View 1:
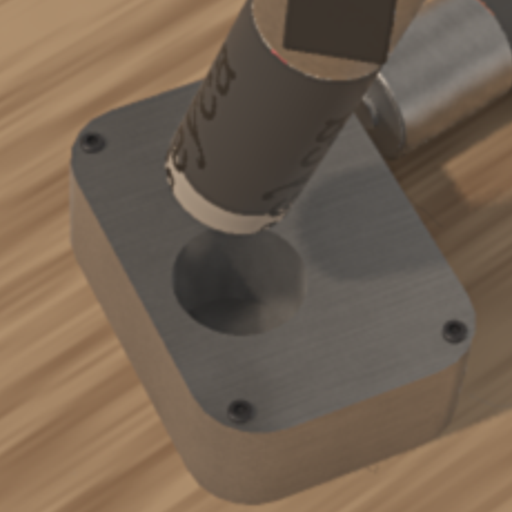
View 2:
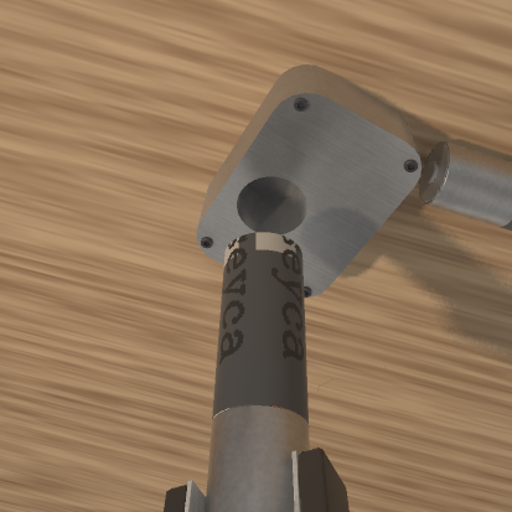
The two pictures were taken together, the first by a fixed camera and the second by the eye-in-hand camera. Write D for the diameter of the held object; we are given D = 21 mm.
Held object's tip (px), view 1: (231, 173)
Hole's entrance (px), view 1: (239, 279)
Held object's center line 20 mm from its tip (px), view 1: (270, 107)
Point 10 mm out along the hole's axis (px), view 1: (243, 242)
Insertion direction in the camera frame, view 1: [0.00, 0.53, 0.85]
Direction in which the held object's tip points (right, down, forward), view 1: [-0.23, 0.41, 0.88]
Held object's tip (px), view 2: (263, 255)
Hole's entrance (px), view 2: (271, 206)
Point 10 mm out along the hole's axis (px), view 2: (270, 225)
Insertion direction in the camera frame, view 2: [0.09, -0.47, 0.88]
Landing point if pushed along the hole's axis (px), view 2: (268, 199)
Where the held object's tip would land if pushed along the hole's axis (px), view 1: (222, 276)
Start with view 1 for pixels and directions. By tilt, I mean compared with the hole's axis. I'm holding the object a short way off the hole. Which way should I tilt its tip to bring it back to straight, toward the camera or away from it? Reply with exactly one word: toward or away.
toward
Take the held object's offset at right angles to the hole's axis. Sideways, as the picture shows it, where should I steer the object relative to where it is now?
Further right
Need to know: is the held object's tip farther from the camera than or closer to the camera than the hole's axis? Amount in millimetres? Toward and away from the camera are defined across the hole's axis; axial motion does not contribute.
0.3 mm farther
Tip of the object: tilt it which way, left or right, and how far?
14° to the right
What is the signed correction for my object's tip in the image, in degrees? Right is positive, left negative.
14°
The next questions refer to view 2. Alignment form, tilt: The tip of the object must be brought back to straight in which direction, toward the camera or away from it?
The tip must be brought back 15° away from the camera.
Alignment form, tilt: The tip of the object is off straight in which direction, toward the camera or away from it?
The tip is off straight by 15° toward the camera.
